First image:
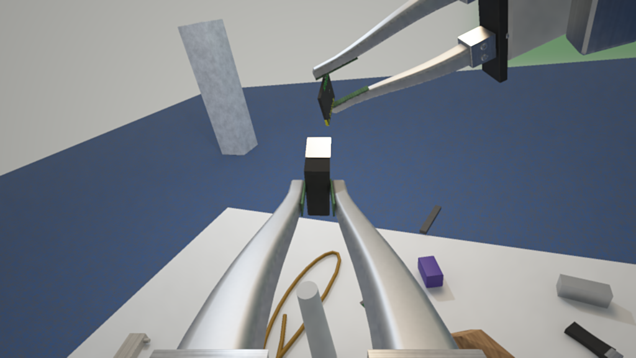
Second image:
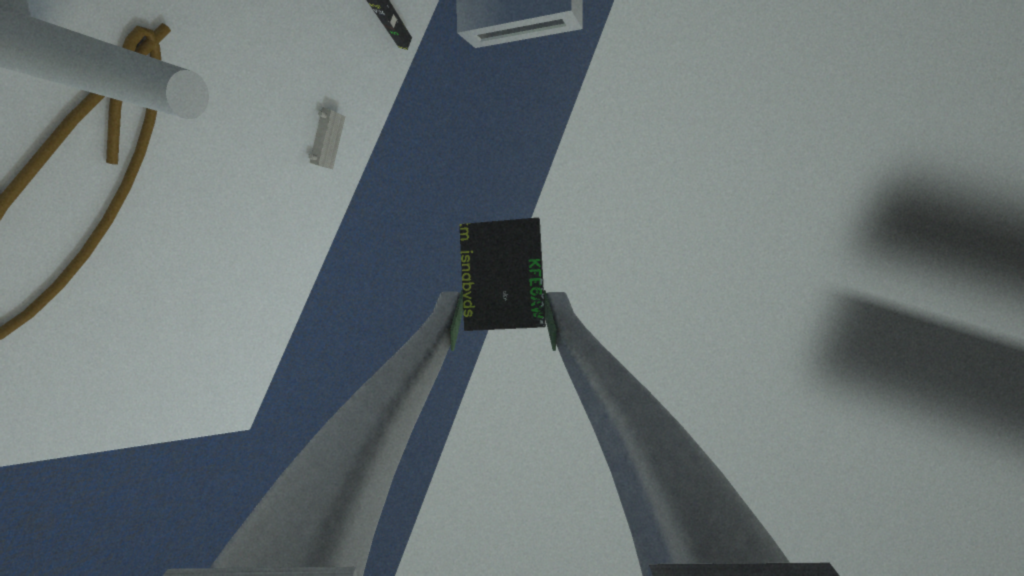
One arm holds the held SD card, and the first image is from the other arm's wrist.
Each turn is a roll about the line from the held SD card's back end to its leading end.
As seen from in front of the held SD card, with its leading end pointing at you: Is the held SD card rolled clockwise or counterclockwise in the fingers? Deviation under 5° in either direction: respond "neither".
clockwise
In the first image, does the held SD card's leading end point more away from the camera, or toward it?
toward
